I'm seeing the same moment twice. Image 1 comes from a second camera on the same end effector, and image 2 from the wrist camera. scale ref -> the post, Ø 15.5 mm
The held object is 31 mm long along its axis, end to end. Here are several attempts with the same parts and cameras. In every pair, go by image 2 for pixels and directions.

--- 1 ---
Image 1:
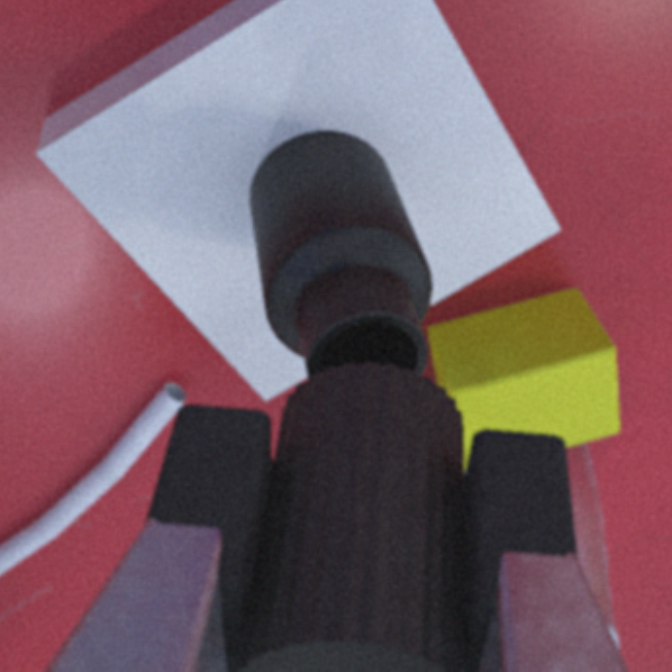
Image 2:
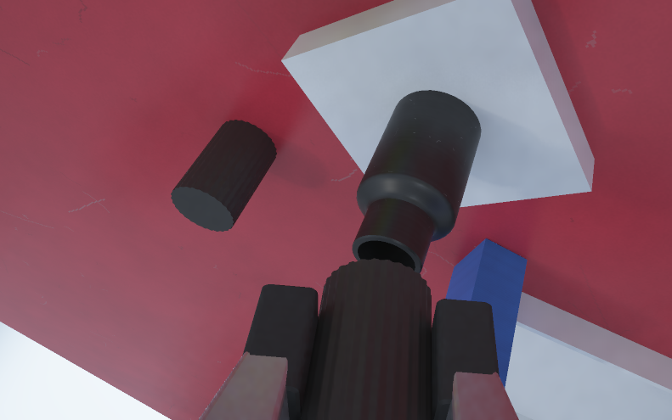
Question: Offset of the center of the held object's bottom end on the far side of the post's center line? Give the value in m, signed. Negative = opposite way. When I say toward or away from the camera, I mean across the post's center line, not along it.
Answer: -0.0015
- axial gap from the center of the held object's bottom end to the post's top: 0.0091 m

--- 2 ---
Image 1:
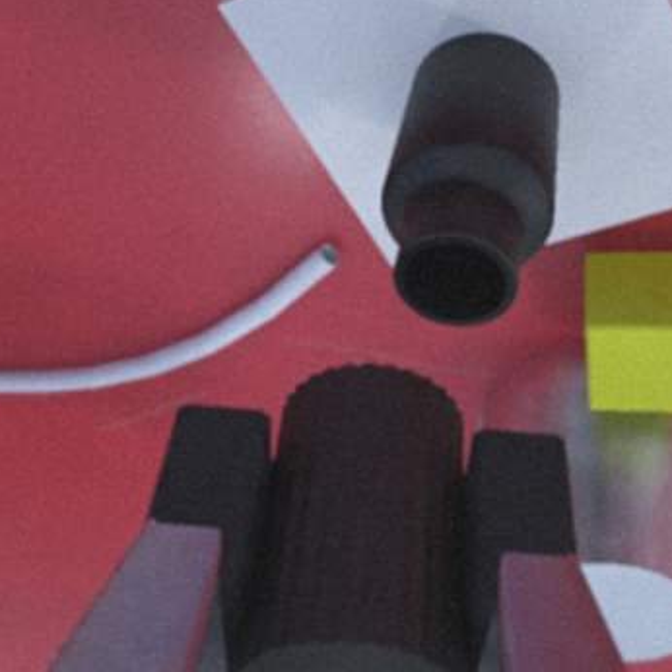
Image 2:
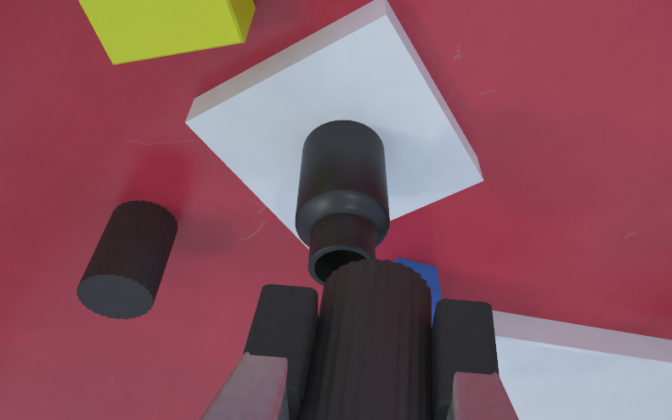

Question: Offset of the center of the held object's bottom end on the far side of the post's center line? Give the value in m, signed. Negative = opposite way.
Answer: -0.0096
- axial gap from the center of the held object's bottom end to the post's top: 0.0151 m
